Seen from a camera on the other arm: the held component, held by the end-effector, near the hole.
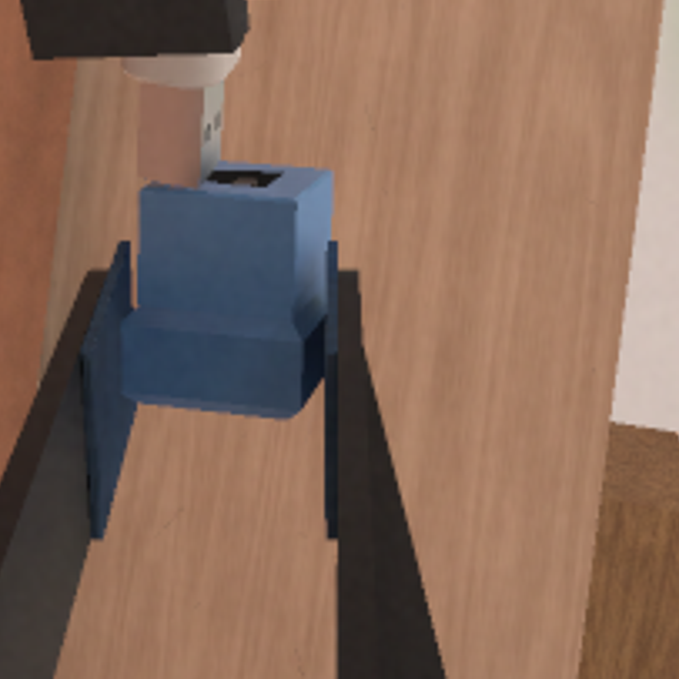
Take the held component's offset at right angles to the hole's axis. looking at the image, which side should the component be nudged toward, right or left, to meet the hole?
right
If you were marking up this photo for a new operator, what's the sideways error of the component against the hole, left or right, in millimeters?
Left, 7.0 mm
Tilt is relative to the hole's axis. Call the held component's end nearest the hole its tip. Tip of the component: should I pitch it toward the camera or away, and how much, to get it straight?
Toward, 13°
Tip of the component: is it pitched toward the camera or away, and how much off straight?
Away, 13°
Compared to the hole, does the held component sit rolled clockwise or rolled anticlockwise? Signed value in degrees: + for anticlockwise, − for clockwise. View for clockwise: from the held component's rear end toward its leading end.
2
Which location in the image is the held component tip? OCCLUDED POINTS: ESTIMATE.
(177, 171)
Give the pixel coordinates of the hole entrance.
(240, 177)
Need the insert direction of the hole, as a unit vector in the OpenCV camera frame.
[-0.04, 0.99, 0.12]
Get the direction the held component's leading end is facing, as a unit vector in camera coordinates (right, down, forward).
[-0.08, 0.94, 0.34]
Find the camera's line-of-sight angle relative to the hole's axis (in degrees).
79 degrees
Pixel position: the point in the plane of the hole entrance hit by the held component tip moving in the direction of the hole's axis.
(176, 184)
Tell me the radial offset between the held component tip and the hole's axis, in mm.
8.3 mm
